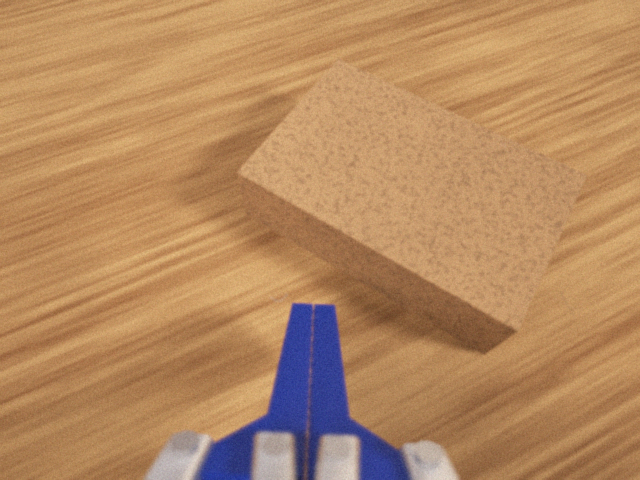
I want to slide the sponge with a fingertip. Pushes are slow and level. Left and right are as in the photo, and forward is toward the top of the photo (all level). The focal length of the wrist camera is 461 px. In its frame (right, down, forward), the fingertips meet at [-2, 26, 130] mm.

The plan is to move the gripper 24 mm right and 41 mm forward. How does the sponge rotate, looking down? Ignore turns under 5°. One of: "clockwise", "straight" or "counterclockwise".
straight

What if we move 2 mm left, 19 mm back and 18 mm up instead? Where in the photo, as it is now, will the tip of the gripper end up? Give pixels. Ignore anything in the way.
[303, 392]

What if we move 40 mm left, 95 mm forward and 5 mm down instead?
[211, 91]
